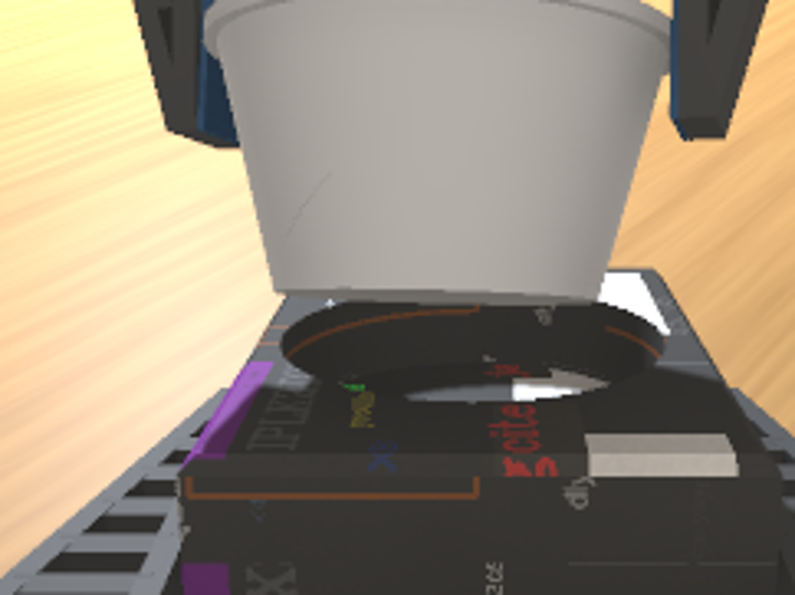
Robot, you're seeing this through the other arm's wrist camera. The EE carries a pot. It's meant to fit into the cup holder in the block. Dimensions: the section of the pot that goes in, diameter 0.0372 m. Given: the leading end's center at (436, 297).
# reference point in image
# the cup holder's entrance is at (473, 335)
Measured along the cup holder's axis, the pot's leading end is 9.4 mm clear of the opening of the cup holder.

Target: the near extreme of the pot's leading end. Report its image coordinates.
(435, 289)
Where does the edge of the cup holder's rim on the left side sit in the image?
(282, 336)
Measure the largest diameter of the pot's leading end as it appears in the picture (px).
324 px
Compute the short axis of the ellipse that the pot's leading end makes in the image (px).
14 px
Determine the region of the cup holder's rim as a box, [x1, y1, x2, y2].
[280, 287, 665, 401]
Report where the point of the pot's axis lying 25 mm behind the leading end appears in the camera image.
(443, 83)
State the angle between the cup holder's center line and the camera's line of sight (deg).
73°
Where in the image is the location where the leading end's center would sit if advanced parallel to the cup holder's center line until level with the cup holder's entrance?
(437, 374)
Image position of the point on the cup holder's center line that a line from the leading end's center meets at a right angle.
(473, 265)
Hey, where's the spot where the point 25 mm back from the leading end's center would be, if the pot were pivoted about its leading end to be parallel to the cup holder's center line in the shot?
(434, 78)
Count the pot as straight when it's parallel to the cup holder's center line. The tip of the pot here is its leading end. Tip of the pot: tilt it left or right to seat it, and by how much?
Right by 2°
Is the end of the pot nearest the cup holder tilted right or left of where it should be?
left
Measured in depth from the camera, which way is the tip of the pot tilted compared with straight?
Toward the camera
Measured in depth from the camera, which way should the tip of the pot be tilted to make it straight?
Away from the camera
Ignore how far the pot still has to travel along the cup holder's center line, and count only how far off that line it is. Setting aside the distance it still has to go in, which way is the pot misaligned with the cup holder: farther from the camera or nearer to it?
Nearer
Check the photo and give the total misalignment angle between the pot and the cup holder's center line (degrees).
18°
